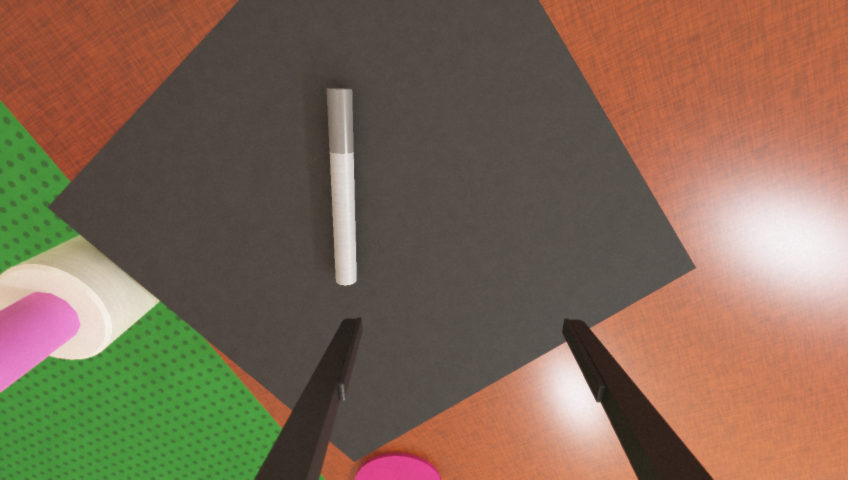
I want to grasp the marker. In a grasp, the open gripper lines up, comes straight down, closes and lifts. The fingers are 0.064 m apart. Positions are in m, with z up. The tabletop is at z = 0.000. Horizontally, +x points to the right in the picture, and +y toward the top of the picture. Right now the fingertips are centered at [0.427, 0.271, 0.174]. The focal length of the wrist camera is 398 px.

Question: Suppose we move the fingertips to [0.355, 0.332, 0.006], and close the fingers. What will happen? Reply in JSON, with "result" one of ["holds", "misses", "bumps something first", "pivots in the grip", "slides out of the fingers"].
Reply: {"result": "holds"}

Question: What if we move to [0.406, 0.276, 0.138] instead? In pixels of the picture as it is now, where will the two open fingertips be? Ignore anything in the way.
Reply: [323, 259] and [484, 259]

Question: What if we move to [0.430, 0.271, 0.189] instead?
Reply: [366, 356] and [592, 357]

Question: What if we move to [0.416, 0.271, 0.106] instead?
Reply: [363, 240] and [497, 240]

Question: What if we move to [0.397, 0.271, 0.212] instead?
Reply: [211, 420] and [486, 423]
